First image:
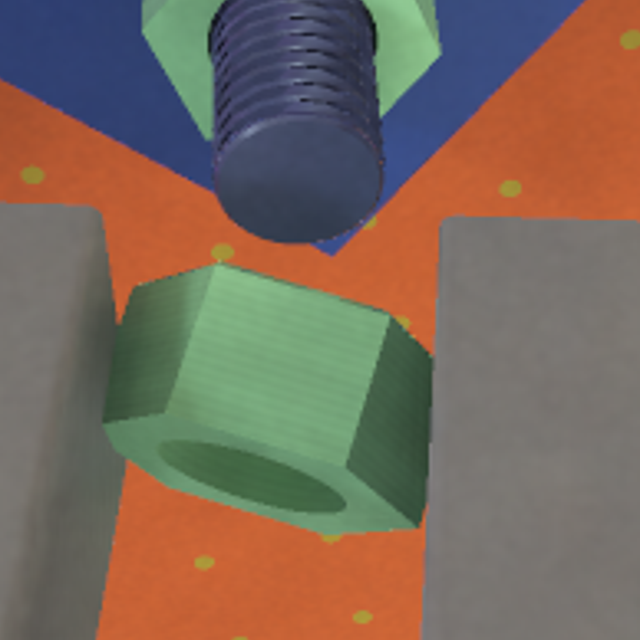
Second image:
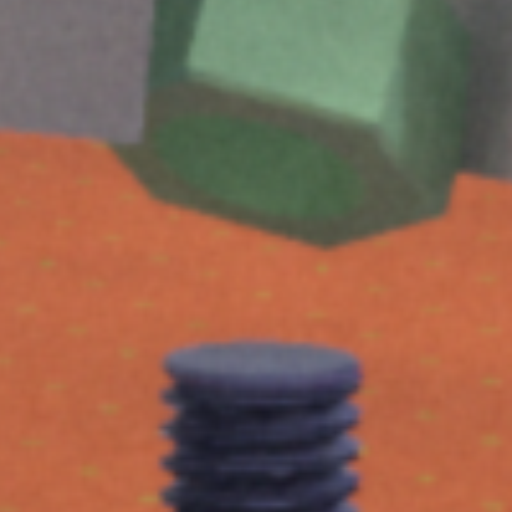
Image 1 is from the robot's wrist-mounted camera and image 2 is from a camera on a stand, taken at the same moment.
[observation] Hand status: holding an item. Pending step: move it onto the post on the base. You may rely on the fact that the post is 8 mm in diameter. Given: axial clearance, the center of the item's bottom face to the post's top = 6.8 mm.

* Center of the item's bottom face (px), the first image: (298, 329)
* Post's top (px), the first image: (299, 184)
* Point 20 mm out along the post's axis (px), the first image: (315, 520)
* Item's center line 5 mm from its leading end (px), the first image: (263, 437)
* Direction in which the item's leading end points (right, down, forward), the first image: [0.27, -0.87, 0.42]
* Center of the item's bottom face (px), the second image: (258, 167)
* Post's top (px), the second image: (261, 357)
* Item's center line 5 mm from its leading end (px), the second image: (291, 47)
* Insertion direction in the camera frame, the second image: [-0.01, 0.93, 0.37]
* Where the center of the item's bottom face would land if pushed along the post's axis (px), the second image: (256, 345)
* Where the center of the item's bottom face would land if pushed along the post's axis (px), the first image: (293, 227)
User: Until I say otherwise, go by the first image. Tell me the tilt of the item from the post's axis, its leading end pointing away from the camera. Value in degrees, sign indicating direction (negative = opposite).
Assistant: -28
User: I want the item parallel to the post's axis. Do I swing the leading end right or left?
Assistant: Left
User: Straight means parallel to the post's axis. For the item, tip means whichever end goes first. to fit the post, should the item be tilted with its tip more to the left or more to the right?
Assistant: left
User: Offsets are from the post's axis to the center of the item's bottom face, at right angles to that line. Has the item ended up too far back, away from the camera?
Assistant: Yes
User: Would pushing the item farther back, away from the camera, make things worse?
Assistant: Yes
